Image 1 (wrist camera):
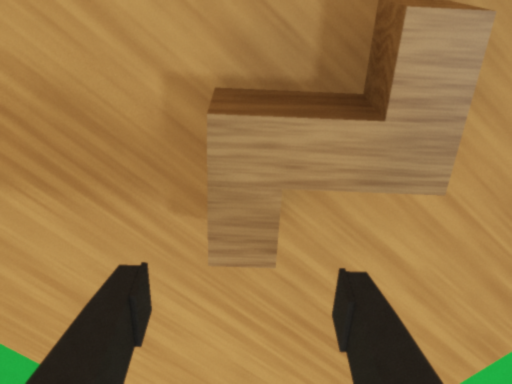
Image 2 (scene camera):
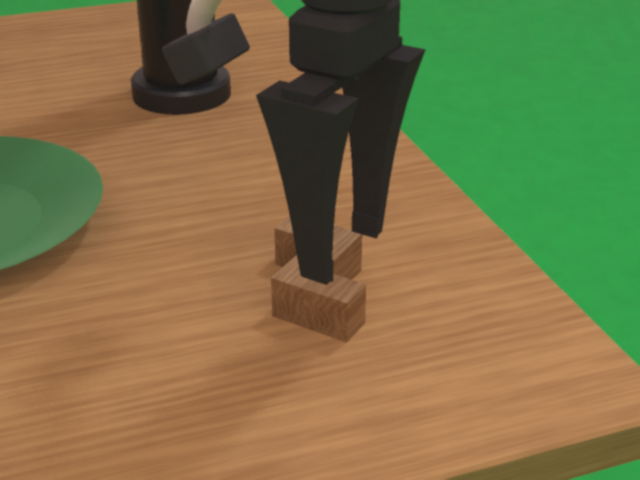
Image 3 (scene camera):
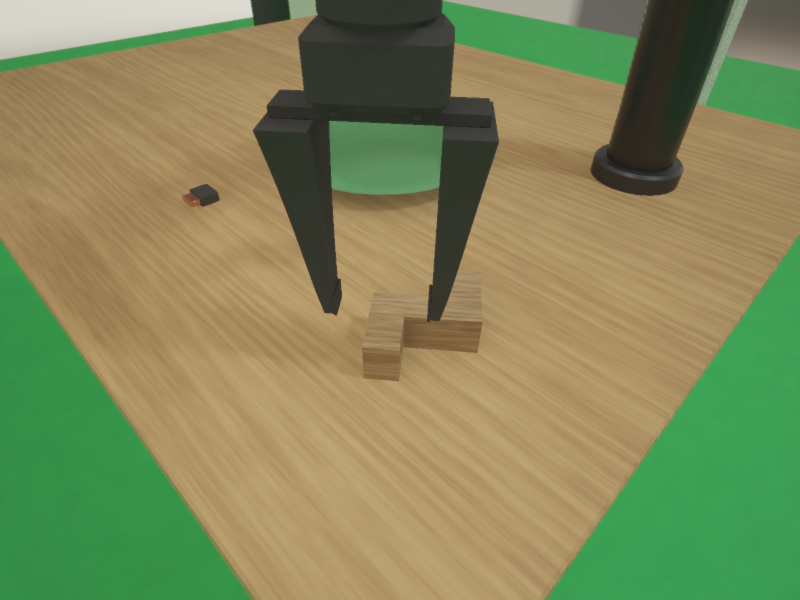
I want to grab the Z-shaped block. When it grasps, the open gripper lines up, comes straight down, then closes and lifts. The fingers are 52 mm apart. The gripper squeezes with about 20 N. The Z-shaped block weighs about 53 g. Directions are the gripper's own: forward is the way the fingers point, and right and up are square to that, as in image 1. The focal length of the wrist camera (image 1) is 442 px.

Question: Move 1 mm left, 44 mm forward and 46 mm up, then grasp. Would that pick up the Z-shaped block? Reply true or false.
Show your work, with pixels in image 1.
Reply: Open fingertips: [164, 82] and [326, 88]
Their height above the table: 8 mm
Way in: a finger hits the Z-shaped block at [335, 135].
Answer: false

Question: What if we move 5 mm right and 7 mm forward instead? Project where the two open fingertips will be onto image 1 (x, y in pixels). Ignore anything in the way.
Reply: [173, 270] and [348, 275]
